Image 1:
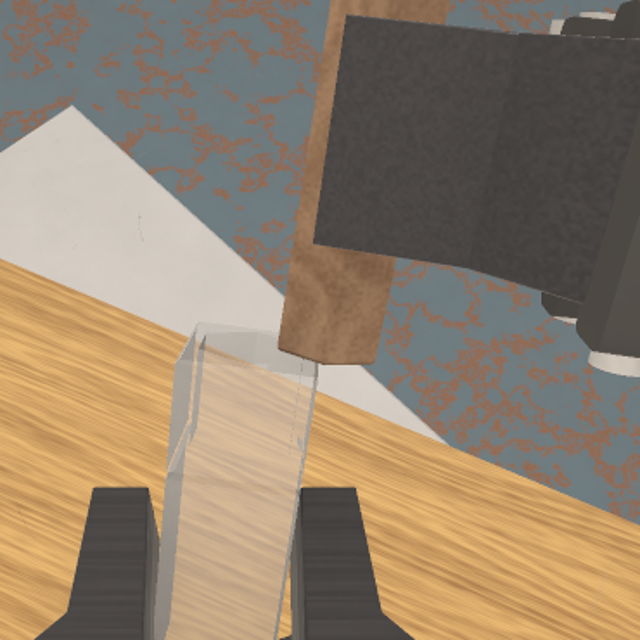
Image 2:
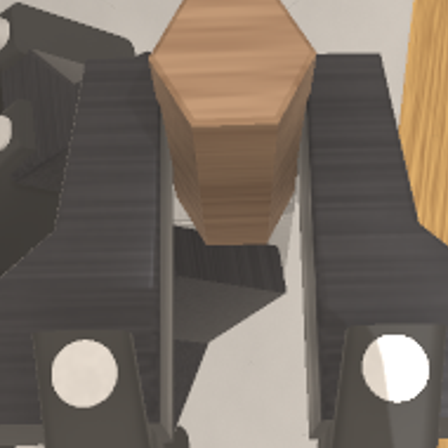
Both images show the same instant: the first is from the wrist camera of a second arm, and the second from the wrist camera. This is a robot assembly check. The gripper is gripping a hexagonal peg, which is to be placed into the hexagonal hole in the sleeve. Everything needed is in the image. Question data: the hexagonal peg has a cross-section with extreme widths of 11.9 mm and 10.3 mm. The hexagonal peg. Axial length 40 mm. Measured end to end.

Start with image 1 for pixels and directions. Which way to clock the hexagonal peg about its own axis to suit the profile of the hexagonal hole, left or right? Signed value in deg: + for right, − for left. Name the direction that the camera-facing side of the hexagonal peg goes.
1

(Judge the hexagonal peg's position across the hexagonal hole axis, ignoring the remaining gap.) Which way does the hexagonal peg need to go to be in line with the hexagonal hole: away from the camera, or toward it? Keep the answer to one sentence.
It needs to go toward the camera.

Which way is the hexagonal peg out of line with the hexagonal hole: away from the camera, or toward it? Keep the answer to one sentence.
It is out of line away from the camera.

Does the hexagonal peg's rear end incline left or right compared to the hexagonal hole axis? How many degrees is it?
right, 1°

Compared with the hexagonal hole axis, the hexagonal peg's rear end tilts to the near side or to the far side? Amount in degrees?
0°

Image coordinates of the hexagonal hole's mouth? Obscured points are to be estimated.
[252, 347]

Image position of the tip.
[325, 350]

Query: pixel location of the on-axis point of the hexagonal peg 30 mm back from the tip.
[382, 35]

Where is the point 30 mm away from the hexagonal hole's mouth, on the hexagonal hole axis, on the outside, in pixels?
[291, 27]

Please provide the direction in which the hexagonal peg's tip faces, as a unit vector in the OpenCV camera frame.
[-0.12, 0.88, 0.45]

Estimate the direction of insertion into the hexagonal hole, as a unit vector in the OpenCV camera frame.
[-0.10, 0.89, 0.45]

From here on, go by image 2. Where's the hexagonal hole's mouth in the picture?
[216, 124]

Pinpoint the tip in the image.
[235, 195]

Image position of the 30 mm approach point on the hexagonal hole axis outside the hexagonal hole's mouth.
[208, 3]

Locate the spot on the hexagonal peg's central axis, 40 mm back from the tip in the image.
[232, 53]

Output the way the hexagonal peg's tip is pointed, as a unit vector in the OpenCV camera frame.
[0.02, 0.35, 0.94]

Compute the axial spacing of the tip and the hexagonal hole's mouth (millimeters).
0.2 mm

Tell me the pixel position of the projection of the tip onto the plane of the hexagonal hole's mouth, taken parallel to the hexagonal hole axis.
[235, 195]

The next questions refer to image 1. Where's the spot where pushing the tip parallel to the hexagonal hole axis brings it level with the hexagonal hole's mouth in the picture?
[325, 352]
